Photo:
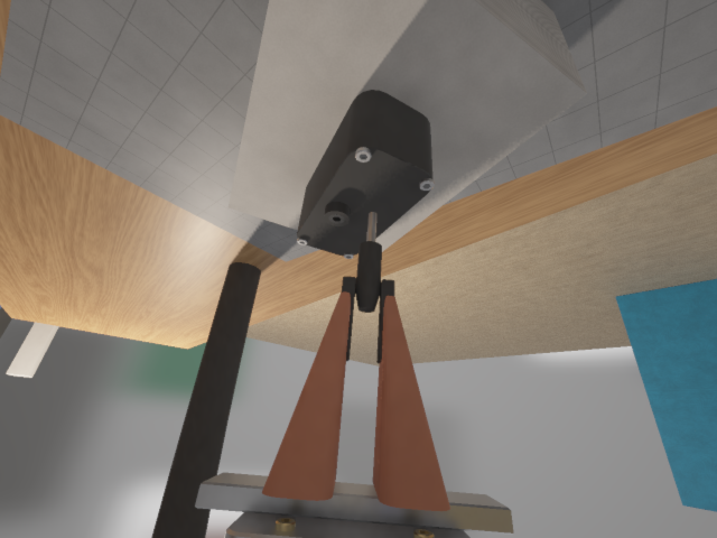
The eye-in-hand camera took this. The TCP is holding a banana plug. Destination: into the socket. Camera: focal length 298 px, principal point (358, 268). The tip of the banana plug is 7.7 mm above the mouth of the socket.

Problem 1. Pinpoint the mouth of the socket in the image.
(336, 219)
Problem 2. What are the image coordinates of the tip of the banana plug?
(372, 213)
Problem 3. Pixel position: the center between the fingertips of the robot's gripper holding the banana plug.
(368, 281)
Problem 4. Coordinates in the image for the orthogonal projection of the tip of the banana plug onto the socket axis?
(335, 231)
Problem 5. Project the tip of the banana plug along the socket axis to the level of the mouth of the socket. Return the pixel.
(373, 200)
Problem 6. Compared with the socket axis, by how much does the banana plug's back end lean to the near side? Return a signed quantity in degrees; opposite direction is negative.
0
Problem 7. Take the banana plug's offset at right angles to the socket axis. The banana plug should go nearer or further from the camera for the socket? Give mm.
Further, 18.5 mm.
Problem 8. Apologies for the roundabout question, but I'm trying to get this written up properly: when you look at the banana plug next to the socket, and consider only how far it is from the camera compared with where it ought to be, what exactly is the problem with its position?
It's too close to the camera
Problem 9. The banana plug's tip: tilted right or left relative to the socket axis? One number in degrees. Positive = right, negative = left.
0
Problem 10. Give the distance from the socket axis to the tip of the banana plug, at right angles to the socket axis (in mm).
25.3 mm
